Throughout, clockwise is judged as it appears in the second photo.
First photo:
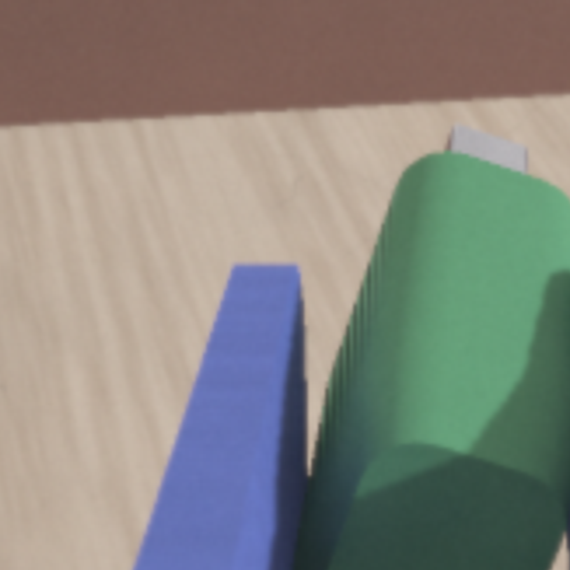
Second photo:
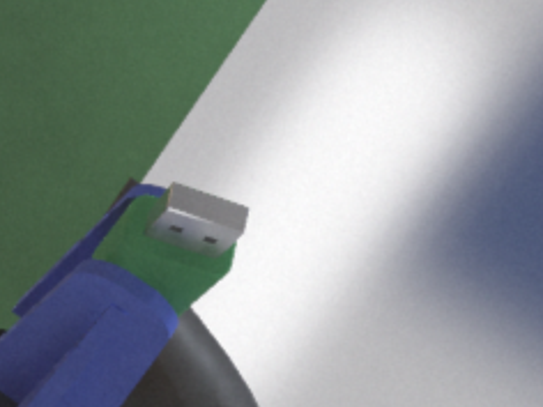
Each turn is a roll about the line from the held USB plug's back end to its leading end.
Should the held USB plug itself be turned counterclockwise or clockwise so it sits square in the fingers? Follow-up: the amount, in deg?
clockwise, 18 degrees

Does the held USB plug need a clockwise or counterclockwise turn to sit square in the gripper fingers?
clockwise
